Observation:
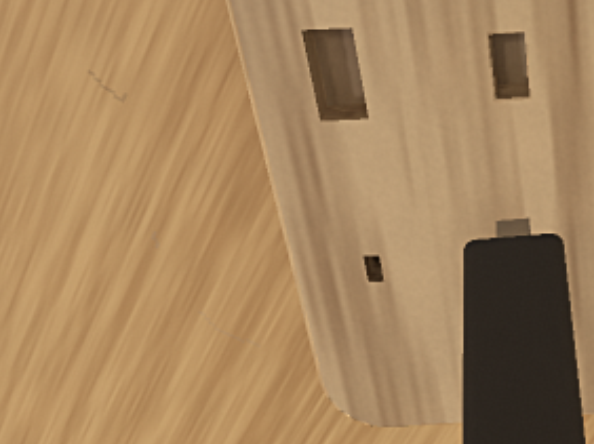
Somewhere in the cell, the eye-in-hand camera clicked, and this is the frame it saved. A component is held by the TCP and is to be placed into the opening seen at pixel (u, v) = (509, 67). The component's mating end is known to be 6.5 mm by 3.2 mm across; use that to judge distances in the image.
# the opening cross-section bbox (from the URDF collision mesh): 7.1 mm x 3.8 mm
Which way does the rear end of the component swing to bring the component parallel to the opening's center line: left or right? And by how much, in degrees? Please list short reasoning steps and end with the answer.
Tip at (516, 246)
20 mm back along its center line: (523, 378)
If it were straight, that would be at (511, 353)
The difference has a component of 13.4 px right
At about 12.0 px/mm, that's 13.4 / 12.0 = 1.1 mm
Its rear end leans asin(1.1 / 20) = 3° that way, so its tip points left
Final answer: 3 degrees left

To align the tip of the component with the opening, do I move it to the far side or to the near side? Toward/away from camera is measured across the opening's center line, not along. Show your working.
Tip at (516, 246), opening at (509, 67)
Gap along the axis ≈ 24.5 mm
Pushed straight in, it lands at (520, 152)
Its miss has a component of 83.7 px to the far side
Scale that way ≈ 8.68 px/mm
Offset = 83.7 / 8.68 = 9.6 mm
Final answer: Near side

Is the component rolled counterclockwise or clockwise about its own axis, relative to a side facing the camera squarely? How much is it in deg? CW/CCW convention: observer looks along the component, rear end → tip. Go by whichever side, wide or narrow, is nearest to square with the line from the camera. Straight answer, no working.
4 degrees counterclockwise

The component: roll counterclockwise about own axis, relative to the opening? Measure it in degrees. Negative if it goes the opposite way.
+1

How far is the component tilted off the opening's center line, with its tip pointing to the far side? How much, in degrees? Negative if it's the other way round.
-7

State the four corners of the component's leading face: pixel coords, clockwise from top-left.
(495, 219), (529, 216), (535, 272), (503, 275)

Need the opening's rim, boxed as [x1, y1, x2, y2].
[488, 33, 530, 99]

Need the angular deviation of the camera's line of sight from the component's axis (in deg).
33

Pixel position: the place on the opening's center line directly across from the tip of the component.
(503, 150)

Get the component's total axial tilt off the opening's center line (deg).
8
